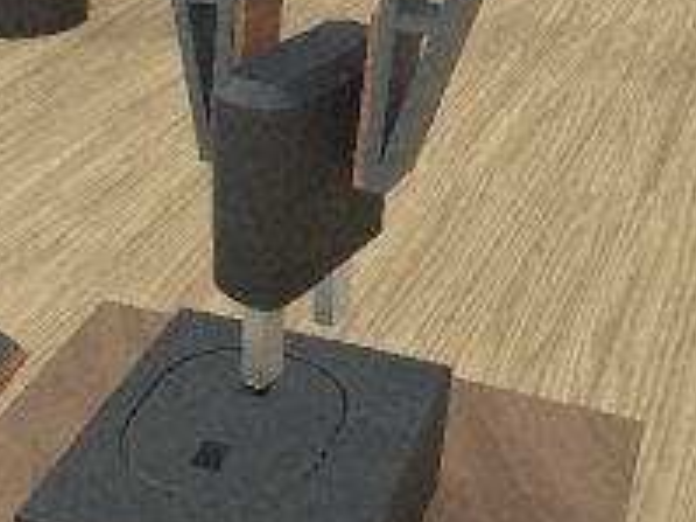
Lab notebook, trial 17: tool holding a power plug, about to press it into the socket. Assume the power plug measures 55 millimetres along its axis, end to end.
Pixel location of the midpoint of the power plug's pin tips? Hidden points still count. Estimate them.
(297, 348)

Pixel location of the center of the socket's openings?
(236, 418)

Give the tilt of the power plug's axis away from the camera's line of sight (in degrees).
56°

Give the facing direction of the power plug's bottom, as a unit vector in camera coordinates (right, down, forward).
[-0.03, 0.75, 0.66]

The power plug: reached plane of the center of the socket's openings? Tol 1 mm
No

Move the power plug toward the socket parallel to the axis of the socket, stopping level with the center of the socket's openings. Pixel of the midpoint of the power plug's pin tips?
(296, 390)

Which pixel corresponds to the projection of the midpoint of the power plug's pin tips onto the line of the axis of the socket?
(236, 375)

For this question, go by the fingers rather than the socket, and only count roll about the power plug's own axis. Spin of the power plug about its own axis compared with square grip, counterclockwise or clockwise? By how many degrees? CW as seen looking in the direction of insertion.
Clockwise, 13°

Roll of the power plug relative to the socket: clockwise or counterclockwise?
Clockwise

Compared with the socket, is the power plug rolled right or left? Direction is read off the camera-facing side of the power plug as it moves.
Left

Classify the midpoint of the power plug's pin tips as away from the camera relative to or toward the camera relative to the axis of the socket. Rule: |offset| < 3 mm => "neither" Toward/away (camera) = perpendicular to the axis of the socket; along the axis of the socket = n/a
Away
